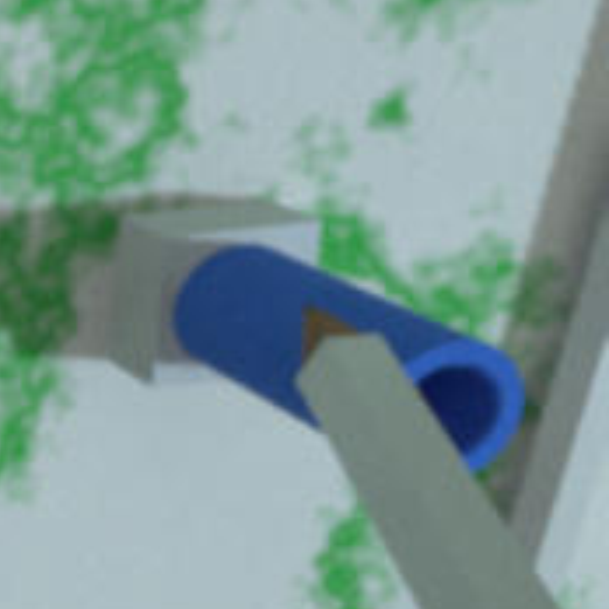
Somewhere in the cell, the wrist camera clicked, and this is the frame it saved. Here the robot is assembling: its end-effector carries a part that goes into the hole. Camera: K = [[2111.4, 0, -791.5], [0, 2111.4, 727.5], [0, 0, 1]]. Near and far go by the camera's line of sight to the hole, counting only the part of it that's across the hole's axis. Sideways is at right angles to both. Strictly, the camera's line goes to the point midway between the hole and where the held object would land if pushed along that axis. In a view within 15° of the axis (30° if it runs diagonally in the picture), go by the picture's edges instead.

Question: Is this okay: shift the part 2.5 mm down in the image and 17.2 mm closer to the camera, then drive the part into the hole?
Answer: Not yet. That move goes the wrong way. Tilt the part's rear end 12.3 degrees up in the image and 10.5 degrees farther from the camera, pivoting on its leading end. Move the part 2.5 mm down in the image and 17.2 mm farther from the camera. Then slide it straight in.
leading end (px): [307, 307]
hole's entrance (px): [447, 414]
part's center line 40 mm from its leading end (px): [438, 525]
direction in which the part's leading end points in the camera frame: [0.22, -0.52, 0.83]
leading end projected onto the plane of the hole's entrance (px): [299, 303]
